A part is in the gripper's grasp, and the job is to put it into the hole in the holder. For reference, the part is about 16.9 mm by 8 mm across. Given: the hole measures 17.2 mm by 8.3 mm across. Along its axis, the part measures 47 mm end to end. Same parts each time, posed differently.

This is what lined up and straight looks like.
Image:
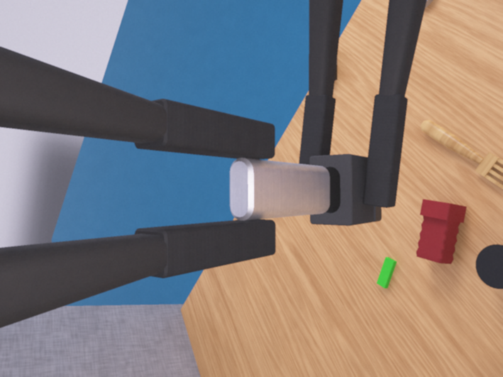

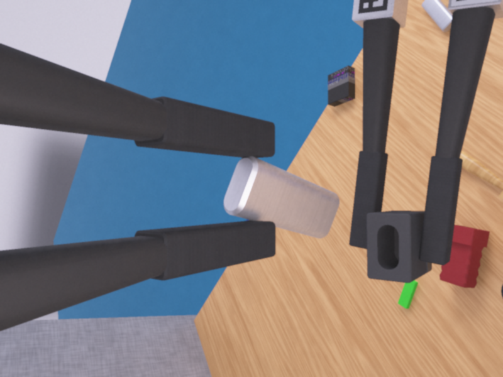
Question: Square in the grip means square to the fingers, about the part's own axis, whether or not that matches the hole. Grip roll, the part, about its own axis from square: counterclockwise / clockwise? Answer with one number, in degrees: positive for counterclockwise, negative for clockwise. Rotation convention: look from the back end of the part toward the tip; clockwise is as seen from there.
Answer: -17

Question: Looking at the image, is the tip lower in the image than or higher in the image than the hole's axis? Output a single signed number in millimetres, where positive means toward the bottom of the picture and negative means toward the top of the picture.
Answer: -15
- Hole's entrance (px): [388, 247]

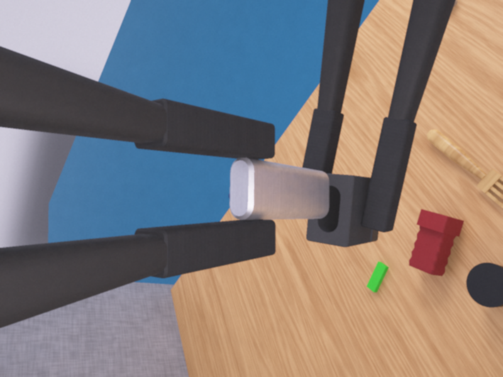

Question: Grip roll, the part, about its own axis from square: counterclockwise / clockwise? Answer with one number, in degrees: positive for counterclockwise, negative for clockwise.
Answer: 0

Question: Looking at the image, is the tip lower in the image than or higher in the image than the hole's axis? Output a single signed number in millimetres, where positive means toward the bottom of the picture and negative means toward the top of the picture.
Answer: -5
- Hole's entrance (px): [328, 208]

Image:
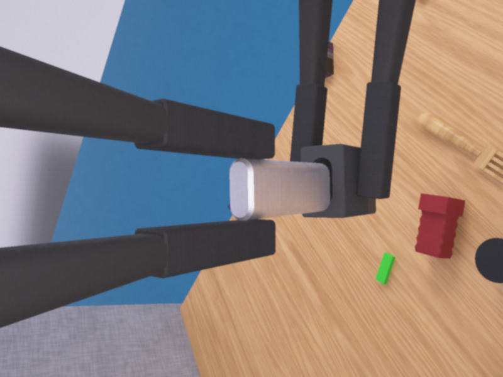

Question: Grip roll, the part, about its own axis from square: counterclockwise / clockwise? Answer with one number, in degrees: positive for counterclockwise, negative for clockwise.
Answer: 0

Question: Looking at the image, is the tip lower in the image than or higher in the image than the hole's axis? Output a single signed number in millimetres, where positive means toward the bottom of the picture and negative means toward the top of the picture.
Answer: 2
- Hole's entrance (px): [321, 181]
